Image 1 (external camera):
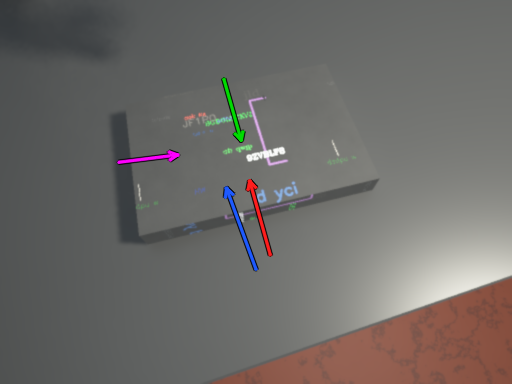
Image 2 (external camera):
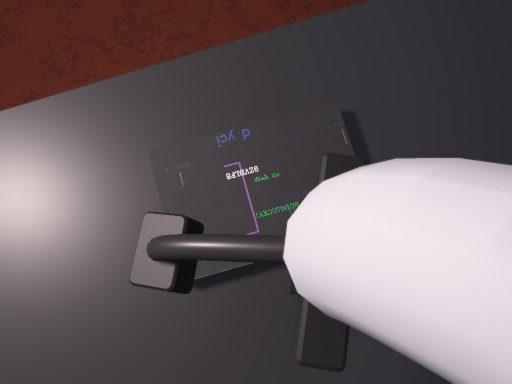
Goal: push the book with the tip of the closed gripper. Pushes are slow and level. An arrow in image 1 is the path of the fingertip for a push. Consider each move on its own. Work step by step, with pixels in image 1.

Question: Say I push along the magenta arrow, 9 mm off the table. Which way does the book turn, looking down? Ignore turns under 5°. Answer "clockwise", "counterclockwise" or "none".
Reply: Center of mass: [244, 145]
Path: [118, 162] to [177, 154]
Looking along the push, its line passes 1 mm left of the center of mass.
That leaves almost no lever to turn it.
Answer: none

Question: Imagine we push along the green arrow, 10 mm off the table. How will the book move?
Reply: Center of mass: [244, 145]
Path: [223, 79] to [241, 140]
Looking along the push, its line passes 2 mm right of the center of mass.
That leaves almost no lever to turn it.
Answer: It slides along with almost no turn.
